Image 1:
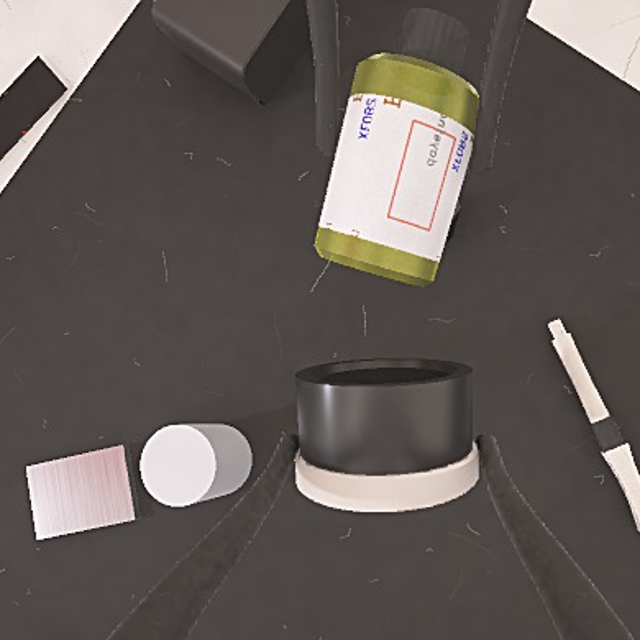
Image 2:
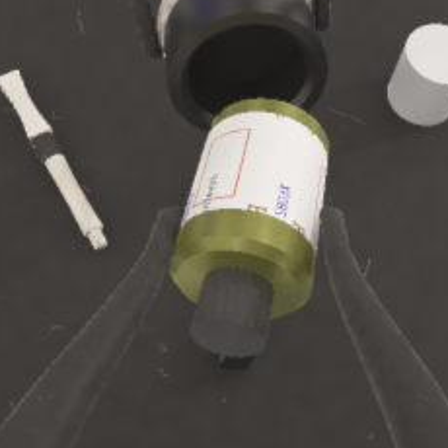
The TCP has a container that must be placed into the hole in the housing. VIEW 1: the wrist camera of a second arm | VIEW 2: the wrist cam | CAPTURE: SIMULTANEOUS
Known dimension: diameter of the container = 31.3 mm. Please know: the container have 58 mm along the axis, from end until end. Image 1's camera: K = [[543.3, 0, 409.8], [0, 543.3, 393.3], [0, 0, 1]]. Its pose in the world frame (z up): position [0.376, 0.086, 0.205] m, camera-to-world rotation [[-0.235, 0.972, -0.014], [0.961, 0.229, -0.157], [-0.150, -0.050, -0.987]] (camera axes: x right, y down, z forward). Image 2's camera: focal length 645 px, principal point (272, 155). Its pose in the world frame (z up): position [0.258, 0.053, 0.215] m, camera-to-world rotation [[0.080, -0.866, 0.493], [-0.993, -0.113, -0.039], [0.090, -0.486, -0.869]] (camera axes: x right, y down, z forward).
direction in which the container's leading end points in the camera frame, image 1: [-0.28, 0.93, 0.23]
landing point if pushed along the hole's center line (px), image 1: (376, 371)
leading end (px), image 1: (372, 271)
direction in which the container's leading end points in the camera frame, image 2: [0.14, -0.72, 0.68]
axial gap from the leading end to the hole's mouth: 26 mm
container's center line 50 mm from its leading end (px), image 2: (234, 305)

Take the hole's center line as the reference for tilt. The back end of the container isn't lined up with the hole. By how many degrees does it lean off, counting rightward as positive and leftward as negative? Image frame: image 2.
-17°

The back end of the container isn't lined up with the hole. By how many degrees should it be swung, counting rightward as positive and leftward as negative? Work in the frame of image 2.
+17°
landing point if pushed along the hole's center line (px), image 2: (255, 75)
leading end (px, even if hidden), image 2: (269, 138)
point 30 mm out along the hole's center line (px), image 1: (380, 254)

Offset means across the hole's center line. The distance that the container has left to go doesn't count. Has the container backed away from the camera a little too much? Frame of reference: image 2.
No

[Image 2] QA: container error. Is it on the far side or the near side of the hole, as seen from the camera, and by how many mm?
Near side, 1 mm
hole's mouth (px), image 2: (249, 80)
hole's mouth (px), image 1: (384, 370)
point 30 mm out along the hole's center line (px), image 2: (265, 154)
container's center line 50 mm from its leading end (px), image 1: (428, 62)

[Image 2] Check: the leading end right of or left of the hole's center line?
right

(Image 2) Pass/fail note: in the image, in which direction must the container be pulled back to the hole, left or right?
Left

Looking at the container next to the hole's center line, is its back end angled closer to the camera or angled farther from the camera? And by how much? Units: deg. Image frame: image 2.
closer, 3 degrees

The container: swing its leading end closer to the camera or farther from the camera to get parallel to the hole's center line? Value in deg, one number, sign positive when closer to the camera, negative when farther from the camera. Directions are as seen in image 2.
3

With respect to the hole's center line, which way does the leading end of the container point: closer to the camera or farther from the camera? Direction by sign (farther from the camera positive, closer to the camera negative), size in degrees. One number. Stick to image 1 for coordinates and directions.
3

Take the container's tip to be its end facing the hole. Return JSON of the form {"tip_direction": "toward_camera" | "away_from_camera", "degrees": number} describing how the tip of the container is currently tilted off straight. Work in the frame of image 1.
{"tip_direction": "away_from_camera", "degrees": 3}
